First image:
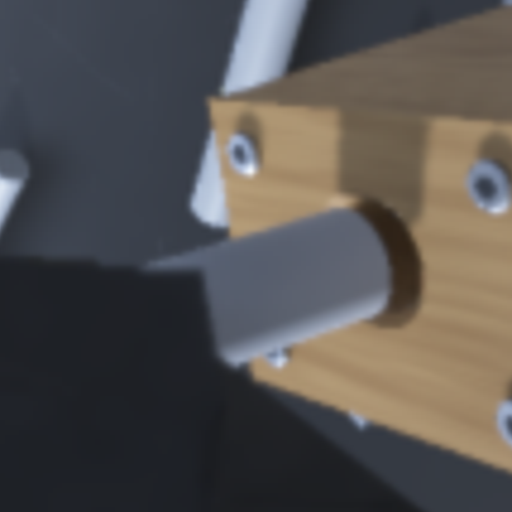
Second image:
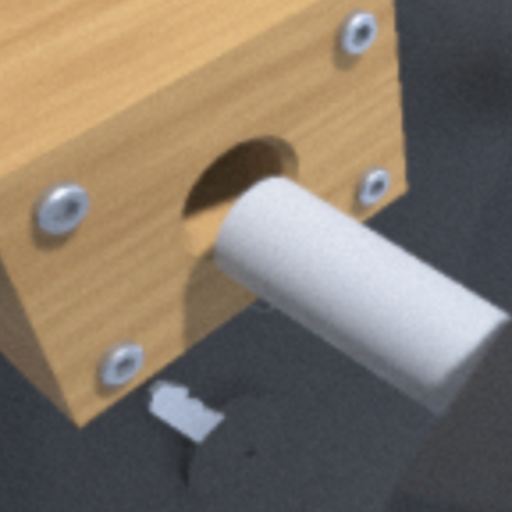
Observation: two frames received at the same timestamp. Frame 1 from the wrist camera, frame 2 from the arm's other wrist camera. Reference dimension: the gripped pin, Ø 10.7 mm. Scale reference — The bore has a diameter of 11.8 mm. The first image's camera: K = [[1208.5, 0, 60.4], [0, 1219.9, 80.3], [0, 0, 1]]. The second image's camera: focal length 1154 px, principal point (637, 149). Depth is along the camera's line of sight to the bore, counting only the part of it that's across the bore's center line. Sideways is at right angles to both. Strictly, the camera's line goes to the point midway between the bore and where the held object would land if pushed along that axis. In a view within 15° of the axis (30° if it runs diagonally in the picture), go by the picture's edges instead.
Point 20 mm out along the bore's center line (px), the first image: (215, 328)
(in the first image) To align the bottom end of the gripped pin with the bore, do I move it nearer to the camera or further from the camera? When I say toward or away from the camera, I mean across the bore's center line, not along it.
Further
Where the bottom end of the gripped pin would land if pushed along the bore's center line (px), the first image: (373, 251)
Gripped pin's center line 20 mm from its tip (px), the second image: (417, 328)
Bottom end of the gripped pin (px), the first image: (351, 261)
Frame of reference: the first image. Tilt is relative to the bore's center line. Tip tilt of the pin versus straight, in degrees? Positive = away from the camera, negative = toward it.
-4°
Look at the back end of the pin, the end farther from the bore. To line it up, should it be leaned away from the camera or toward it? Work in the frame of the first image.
Toward it
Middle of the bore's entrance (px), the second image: (241, 198)
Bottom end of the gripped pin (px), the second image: (256, 225)
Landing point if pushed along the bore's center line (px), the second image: (236, 209)
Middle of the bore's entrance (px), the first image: (368, 260)
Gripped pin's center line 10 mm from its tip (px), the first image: (268, 289)
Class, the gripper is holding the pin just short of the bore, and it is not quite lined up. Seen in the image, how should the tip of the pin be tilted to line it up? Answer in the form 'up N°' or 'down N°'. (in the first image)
up 4°
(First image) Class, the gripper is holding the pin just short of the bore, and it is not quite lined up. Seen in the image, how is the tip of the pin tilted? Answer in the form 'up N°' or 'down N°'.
down 4°
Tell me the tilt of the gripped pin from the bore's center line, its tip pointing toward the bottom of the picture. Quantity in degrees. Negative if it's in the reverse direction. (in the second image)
4
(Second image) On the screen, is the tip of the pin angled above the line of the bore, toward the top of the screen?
No
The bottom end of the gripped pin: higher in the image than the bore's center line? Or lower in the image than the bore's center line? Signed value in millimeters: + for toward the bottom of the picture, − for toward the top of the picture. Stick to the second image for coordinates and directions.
1.2
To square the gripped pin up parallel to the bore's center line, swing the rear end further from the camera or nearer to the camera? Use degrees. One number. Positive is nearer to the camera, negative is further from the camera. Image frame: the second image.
4
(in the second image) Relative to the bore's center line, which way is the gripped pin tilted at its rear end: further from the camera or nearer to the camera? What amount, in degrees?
Further, 4 degrees
